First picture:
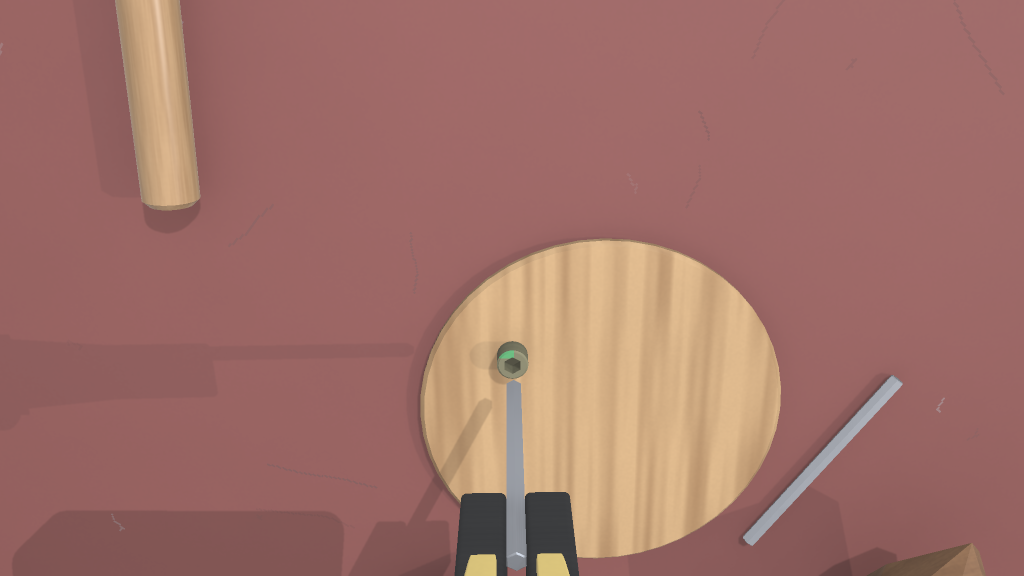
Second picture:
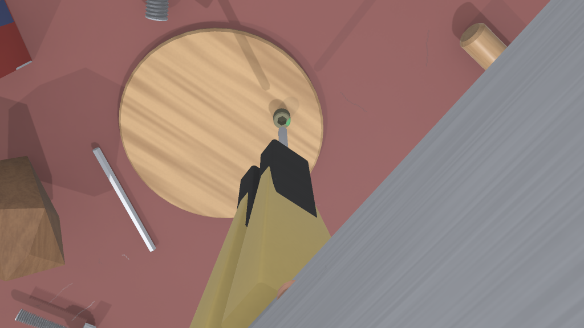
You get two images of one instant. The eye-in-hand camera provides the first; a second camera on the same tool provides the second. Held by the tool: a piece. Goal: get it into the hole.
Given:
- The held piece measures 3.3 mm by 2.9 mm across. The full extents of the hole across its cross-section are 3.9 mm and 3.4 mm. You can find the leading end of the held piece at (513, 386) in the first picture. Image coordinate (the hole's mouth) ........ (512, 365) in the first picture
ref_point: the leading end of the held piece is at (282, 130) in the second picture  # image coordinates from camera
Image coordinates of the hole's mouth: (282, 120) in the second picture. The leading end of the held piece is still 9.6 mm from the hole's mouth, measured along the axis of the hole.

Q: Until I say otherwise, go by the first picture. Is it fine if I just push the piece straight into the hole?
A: Yes. It's lined up and straight, so guide it straight in.
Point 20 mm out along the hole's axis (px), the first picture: (513, 413)
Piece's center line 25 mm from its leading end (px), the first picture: (514, 455)
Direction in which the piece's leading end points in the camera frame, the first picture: [-0.01, -0.36, 0.93]
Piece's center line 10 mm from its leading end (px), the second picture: (283, 140)
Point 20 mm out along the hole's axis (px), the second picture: (283, 140)
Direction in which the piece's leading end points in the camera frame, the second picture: [-0.04, -0.43, 0.90]
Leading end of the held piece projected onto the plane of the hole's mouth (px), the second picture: (281, 121)
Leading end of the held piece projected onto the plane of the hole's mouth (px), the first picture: (513, 365)
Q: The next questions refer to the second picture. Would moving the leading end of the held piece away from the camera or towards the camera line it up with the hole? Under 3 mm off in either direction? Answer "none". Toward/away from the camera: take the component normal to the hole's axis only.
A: none
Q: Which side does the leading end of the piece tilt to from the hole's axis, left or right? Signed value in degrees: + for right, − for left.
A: 0
